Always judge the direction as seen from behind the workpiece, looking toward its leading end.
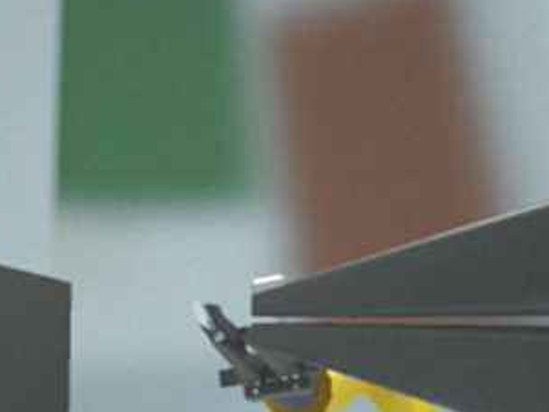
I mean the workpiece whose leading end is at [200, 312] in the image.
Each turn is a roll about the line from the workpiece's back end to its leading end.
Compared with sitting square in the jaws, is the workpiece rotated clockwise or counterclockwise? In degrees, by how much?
Clockwise, 17°
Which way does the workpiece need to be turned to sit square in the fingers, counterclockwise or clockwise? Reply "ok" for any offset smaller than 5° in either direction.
Counterclockwise
